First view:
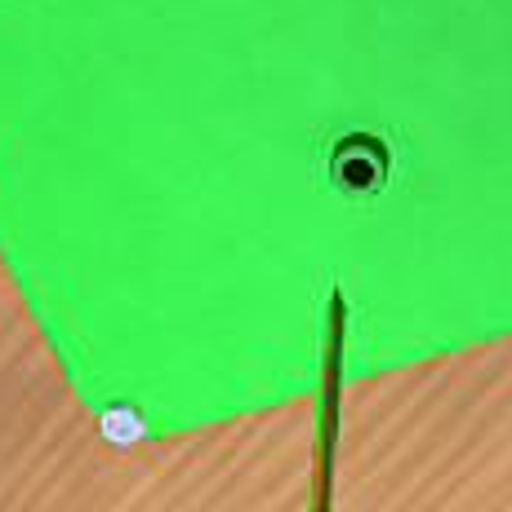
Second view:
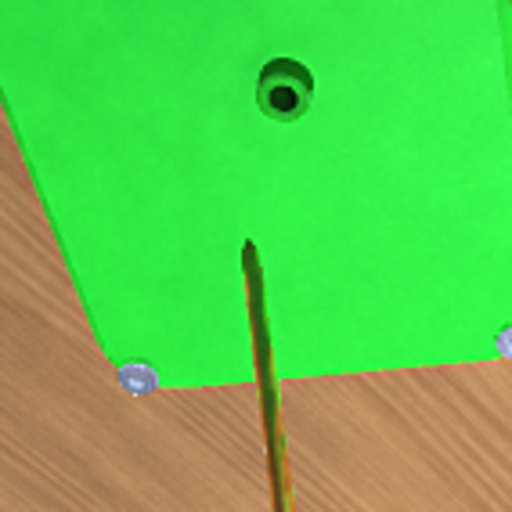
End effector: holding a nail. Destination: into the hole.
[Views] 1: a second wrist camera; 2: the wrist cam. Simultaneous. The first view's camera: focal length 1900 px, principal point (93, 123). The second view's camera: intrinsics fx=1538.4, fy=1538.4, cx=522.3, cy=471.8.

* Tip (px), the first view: (337, 289)
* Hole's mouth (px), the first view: (357, 173)
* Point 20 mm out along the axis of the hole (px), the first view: (341, 246)
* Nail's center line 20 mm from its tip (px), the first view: (327, 414)
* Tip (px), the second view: (248, 238)
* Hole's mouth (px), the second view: (282, 99)
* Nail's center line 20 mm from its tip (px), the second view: (262, 348)
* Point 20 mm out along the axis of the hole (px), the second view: (264, 187)
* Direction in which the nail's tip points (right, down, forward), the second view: [-0.20, -0.69, 0.70]
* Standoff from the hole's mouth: 32 mm
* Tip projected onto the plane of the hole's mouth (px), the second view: (278, 93)
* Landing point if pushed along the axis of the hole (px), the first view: (363, 168)

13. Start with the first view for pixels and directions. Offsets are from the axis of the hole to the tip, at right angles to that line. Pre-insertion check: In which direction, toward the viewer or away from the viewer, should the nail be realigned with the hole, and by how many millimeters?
Away from the viewer, 1 mm

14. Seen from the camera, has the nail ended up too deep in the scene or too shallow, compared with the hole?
Too shallow

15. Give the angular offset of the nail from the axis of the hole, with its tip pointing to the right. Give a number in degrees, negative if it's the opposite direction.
-5

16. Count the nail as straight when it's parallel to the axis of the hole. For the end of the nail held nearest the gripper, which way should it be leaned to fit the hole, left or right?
left

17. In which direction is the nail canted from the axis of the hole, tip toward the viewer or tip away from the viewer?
Toward

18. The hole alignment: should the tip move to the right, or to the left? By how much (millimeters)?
1 mm left

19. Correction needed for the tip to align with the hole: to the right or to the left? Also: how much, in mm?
1 mm left

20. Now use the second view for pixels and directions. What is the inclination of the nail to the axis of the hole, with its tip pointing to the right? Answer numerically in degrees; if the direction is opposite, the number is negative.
-11
